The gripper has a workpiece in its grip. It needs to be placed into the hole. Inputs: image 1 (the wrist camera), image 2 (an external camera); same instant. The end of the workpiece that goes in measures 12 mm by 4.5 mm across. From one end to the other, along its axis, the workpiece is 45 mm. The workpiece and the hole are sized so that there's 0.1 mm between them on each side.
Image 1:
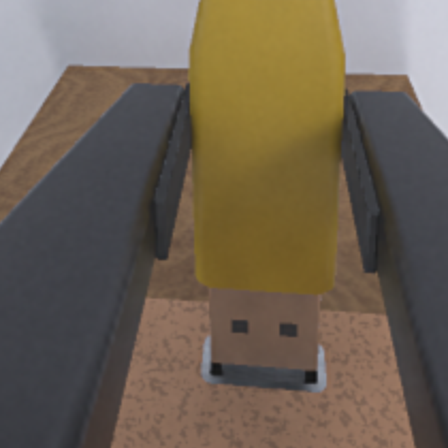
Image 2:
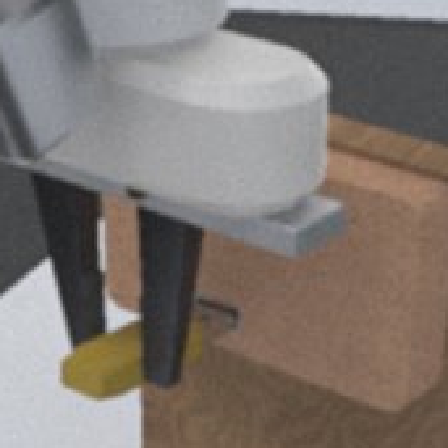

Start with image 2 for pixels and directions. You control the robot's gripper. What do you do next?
It's lined up and straight, so push it straight in.
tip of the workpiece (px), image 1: [263, 351]
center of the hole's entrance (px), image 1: [263, 362]
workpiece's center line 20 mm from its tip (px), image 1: [264, 204]
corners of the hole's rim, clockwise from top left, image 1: [212, 340], [315, 348], [318, 385], [209, 376]
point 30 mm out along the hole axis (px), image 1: [265, 135]
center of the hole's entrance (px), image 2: [216, 313]
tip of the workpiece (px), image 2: [211, 316]
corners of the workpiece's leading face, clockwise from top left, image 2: [192, 299], [231, 314], [231, 332], [192, 317]
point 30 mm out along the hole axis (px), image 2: [130, 355]
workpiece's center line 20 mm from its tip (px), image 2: [155, 343]
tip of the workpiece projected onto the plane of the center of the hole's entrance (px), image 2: [216, 313]
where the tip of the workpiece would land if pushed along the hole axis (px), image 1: [263, 362]
